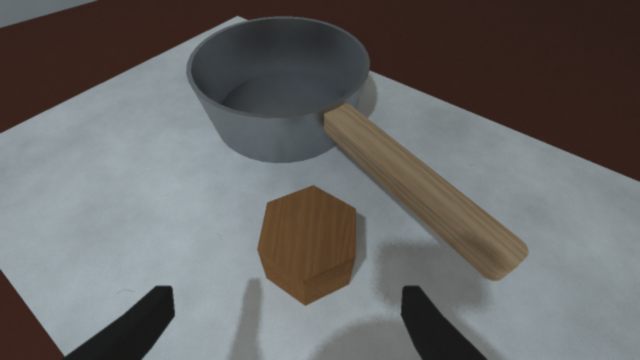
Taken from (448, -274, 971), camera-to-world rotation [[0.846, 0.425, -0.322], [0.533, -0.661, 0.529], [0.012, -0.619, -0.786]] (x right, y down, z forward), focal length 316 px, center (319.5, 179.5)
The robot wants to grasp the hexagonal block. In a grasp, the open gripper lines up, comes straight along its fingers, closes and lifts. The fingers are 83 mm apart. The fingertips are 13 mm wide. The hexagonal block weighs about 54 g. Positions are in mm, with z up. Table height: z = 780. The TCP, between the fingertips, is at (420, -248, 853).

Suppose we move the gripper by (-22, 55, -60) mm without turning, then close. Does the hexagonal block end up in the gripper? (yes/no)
yes
